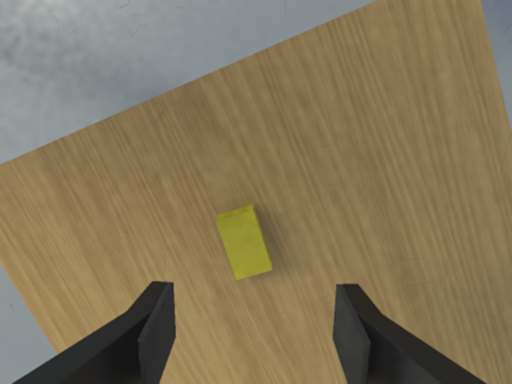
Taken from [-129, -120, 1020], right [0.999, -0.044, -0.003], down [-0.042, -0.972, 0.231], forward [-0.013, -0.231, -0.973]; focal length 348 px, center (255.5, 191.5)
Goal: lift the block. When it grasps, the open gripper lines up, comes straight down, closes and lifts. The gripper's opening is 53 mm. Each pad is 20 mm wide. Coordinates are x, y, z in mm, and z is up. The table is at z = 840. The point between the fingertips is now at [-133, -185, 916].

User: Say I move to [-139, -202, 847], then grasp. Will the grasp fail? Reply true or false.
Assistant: false

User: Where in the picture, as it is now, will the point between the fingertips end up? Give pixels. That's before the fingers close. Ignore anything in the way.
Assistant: [245, 266]

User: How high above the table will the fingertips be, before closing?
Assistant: 7 mm

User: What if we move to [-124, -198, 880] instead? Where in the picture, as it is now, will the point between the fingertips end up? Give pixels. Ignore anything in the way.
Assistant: [276, 289]

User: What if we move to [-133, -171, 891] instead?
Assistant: [253, 242]

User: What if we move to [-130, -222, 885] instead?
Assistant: [264, 345]

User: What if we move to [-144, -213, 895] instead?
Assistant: [229, 342]
